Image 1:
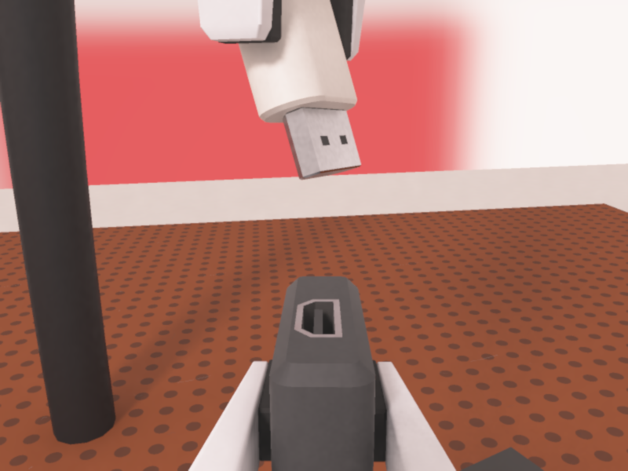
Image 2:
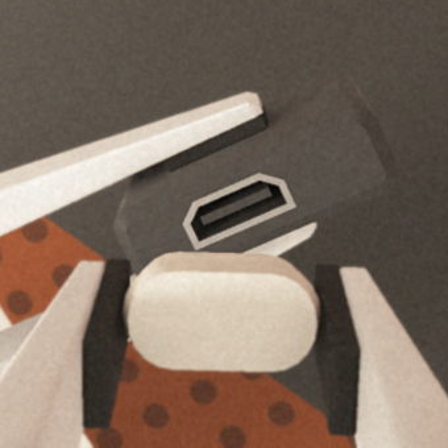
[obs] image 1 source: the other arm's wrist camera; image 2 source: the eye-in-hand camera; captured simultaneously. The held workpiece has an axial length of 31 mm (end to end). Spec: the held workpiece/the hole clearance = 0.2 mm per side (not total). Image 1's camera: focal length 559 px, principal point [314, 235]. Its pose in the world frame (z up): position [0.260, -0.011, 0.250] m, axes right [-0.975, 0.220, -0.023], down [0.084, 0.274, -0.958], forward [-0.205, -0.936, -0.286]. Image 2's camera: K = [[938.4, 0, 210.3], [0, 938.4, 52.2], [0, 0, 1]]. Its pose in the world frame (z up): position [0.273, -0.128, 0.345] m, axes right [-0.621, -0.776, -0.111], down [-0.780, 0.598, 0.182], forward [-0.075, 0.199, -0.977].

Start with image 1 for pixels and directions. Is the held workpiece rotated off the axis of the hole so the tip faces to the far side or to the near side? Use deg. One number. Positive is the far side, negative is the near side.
-9
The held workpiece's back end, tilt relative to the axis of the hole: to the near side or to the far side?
Far side
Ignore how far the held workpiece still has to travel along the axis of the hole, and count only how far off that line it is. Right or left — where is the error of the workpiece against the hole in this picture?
Right
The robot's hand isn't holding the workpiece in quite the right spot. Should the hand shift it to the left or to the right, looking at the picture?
It should shift it to the left.
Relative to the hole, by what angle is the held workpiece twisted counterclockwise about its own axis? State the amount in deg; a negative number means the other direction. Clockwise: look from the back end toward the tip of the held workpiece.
-26
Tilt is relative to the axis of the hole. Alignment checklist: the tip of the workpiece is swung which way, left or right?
right
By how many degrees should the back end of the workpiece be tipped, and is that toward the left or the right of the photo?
16°, toward the right.
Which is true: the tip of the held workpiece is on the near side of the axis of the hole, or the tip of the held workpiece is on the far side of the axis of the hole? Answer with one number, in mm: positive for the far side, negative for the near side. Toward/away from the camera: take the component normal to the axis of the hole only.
-2.6
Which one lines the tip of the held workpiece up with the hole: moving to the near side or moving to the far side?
Far side
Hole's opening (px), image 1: [318, 316]
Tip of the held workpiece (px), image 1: [329, 173]
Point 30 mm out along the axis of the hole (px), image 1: [318, 121]
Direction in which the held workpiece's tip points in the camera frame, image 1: [0.27, 0.96, 0.04]
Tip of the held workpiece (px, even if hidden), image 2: [220, 288]
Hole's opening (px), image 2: [235, 208]
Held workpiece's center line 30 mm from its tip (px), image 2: [222, 319]
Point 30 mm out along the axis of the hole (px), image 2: [233, 293]
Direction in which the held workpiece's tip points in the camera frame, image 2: [0.00, 0.15, 0.99]
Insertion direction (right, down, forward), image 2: [0.04, -0.17, 0.99]
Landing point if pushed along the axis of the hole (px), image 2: [224, 224]
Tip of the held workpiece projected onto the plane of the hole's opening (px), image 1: [328, 323]
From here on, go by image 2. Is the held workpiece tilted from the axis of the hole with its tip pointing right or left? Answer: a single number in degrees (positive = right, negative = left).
-1
